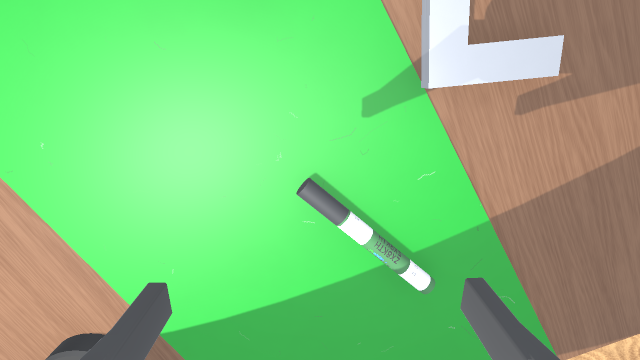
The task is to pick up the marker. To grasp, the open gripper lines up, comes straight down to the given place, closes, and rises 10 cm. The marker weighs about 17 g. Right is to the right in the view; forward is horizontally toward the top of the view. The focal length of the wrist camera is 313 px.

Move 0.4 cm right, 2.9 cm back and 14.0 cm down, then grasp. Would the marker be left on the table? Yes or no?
Yes
